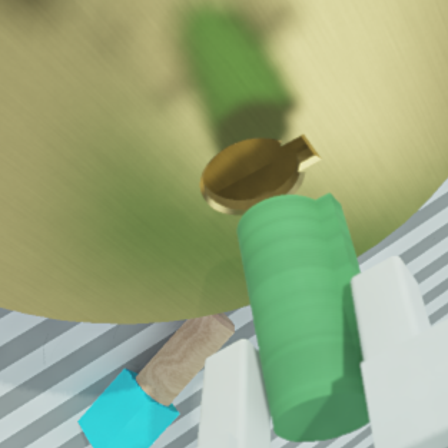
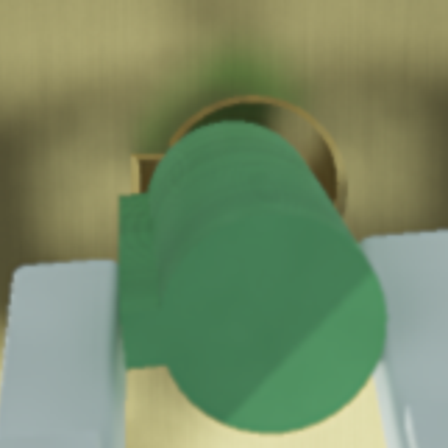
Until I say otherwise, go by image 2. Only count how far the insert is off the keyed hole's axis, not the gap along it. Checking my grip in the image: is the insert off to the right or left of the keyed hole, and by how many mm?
Left, 3 mm

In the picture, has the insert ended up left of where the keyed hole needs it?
Yes

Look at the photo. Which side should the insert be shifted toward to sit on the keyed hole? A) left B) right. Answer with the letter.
B

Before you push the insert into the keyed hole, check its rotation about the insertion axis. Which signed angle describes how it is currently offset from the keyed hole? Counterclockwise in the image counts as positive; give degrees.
+4°

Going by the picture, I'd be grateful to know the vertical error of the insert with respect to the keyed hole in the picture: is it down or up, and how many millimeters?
Up, 2 mm

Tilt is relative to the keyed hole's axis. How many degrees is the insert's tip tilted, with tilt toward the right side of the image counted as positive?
-4°

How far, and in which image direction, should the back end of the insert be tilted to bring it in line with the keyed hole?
4° to the left
